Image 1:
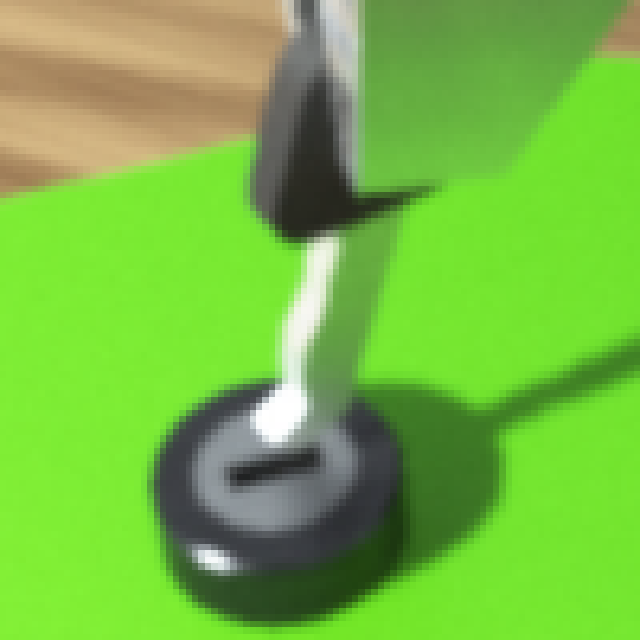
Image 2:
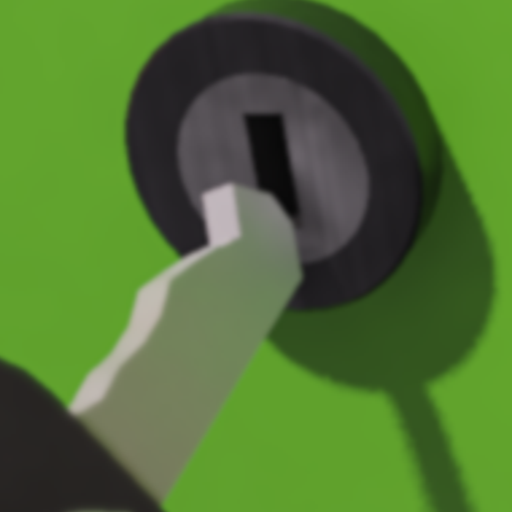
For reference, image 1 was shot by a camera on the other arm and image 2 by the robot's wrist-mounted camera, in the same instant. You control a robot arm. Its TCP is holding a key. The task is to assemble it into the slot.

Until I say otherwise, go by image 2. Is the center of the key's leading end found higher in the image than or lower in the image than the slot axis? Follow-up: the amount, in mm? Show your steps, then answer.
Tip at x=267, y=214, slot at x=273, y=172
Gap along the axis ≈ 3.2 mm
Pushed straight in, it lands at x=280, y=202
Its miss has a component of 30.5 px toward the bottom of the picture
Scale that way ≈ 13.14 px/mm
Offset = 30.5 / 13.14 = 2.3 mm
Final answer: Lower, 2.3 mm
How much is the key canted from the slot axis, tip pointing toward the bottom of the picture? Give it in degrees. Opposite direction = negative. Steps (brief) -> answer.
Tip at x=267, y=214
30 mm back along its center line: x=92, y=473
If it were straight, that would be at x=113, y=366
The difference has a component of 120.4 px toward the bottom of the picture
At about 15.6 px/mm, that's 120.4 / 15.6 = 7.7 mm
Its back end leans asin(7.7 / 30) = 15° that way, so its tip points toward the top of the picture
Final answer: -15
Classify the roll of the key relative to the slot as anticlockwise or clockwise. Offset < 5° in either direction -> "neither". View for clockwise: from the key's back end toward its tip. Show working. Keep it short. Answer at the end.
Across its tip, its midline runs from x=257, y=200 to x=277, y=228
Matched to the slot, that would run from x=262, y=199 to x=272, y=229
So it's rolled about 22° anticlockwise
Final answer: Anticlockwise
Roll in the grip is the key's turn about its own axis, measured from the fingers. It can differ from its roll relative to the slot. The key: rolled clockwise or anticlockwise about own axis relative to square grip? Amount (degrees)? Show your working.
Across its tip, its midline runs from x=257, y=200 to x=277, y=228
Square in the fingers, that would run from x=263, y=199 to x=271, y=229
So it's rolled about 24° anticlockwise
Final answer: Anticlockwise, 24°
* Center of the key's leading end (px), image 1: x=296, y=435
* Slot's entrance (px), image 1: x=275, y=467
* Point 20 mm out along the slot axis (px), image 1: x=250, y=303
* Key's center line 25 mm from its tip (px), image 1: x=351, y=239
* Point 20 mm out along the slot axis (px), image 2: x=183, y=255
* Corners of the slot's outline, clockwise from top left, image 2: x=242, y=112, x=283, y=113, x=303, y=229, x=265, y=228
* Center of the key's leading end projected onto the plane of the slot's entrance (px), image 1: x=299, y=460
